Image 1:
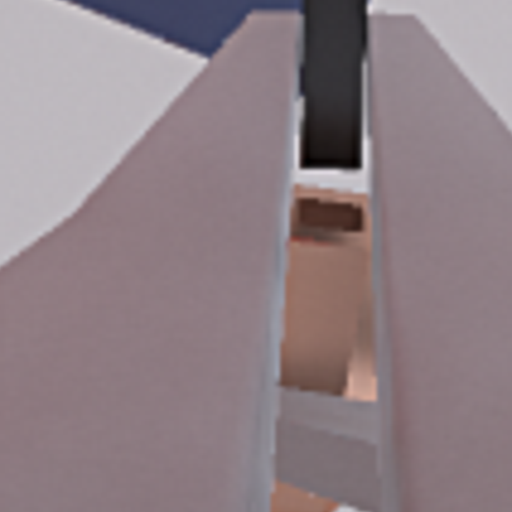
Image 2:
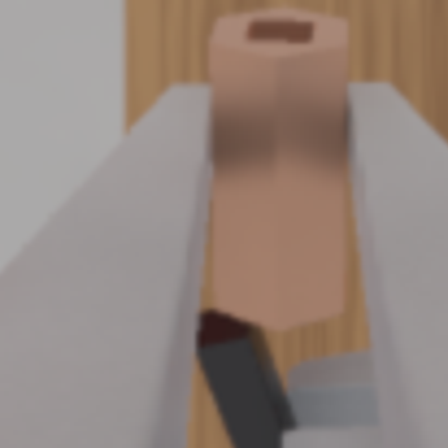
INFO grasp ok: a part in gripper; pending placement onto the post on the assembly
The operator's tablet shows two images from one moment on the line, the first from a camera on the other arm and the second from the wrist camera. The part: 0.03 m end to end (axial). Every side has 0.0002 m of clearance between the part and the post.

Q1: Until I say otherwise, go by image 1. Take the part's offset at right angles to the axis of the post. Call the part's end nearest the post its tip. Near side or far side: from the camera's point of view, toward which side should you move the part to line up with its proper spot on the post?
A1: Far side

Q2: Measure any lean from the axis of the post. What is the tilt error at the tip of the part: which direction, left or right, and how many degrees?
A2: Right, 7.9°

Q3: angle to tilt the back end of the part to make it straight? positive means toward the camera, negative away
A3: -15.7°
